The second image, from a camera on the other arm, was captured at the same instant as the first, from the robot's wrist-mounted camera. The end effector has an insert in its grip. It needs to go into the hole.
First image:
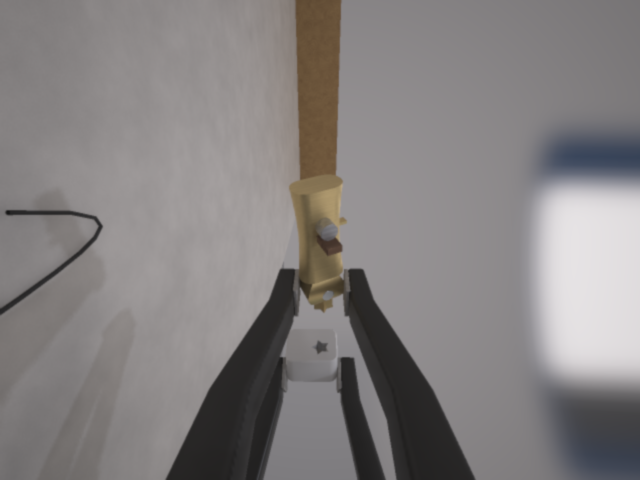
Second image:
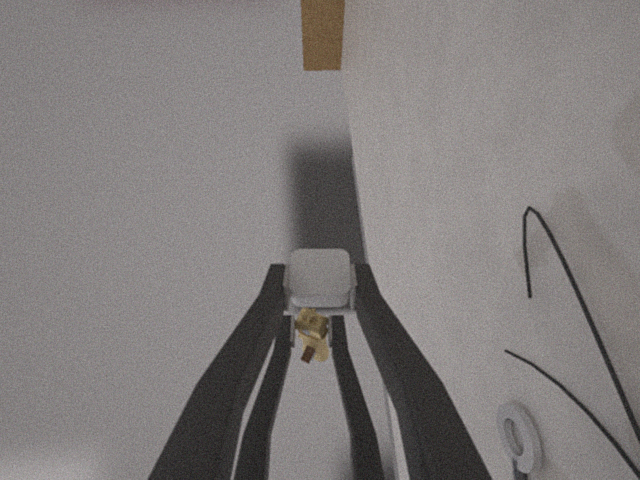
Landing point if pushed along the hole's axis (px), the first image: (322, 349)

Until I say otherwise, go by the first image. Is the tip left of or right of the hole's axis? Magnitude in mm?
1.1 mm right

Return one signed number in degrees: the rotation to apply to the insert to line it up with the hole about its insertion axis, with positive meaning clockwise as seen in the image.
24

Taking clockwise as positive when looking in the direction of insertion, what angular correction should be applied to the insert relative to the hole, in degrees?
24°
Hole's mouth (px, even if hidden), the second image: (310, 289)
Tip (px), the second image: (309, 313)

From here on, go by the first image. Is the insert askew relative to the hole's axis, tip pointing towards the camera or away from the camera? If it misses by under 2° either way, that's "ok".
Away
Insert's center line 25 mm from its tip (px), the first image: (320, 265)
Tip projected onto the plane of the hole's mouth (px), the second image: (308, 292)

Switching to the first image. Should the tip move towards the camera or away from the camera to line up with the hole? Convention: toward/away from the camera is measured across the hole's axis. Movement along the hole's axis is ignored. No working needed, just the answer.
Away
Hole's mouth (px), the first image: (320, 347)
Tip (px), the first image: (323, 306)
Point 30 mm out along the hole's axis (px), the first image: (320, 303)

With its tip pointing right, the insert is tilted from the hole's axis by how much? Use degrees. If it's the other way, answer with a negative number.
3
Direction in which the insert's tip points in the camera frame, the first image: [0.05, 0.81, 0.59]
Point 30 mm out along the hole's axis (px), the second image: (311, 310)
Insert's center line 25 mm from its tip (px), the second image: (312, 330)
